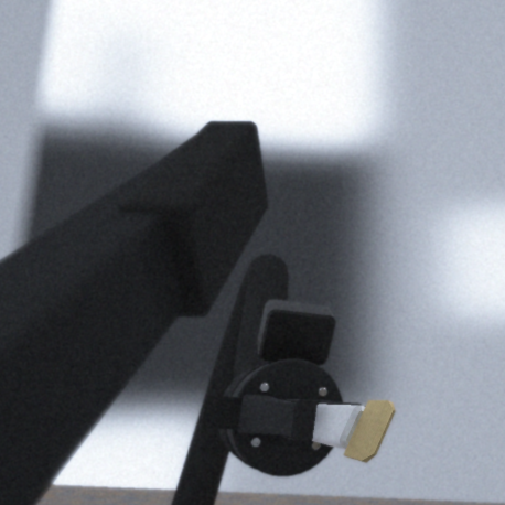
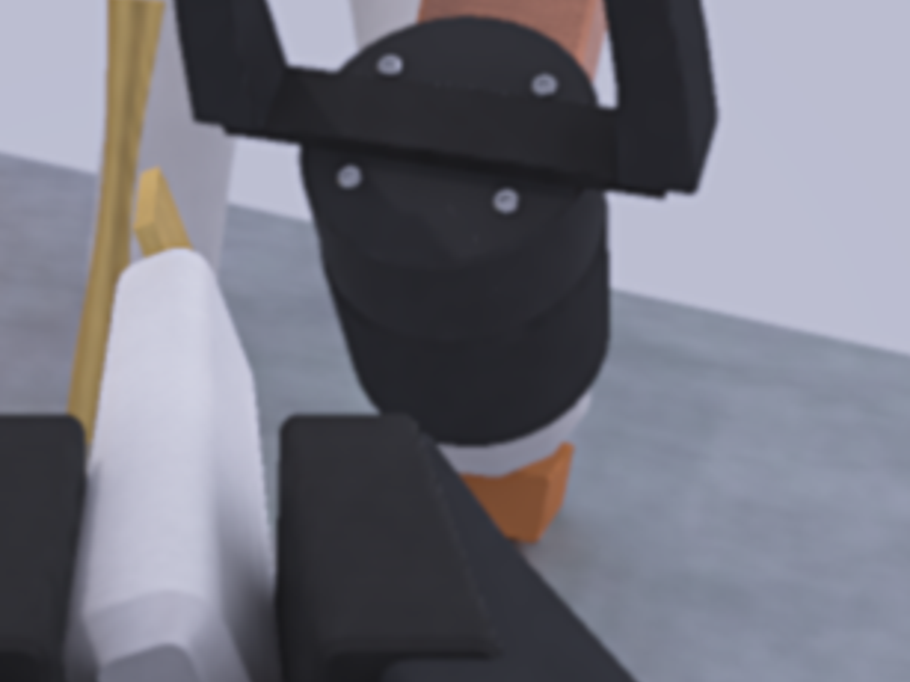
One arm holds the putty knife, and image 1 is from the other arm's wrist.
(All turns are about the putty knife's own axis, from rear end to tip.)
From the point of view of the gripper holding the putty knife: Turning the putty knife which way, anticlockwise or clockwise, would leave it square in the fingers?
Clockwise
